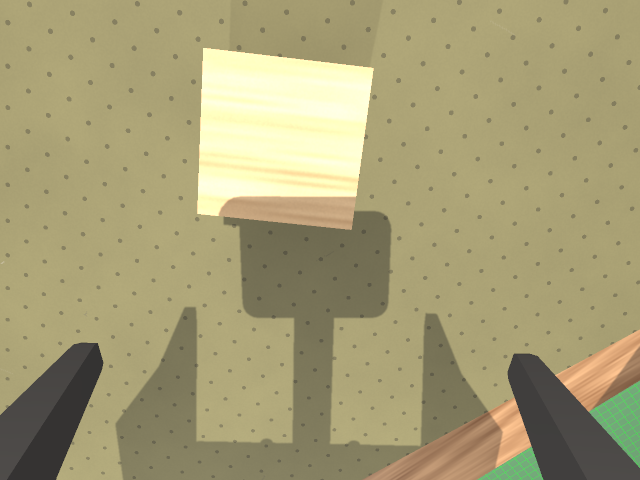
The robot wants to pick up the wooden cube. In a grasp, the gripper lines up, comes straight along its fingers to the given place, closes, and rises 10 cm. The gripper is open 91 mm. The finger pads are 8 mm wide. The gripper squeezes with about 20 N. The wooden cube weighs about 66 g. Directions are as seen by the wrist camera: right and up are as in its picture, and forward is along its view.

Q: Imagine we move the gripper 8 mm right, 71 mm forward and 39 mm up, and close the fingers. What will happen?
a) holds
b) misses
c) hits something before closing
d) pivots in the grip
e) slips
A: e

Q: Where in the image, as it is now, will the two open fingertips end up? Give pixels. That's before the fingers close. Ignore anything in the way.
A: (210, 201) and (456, 209)
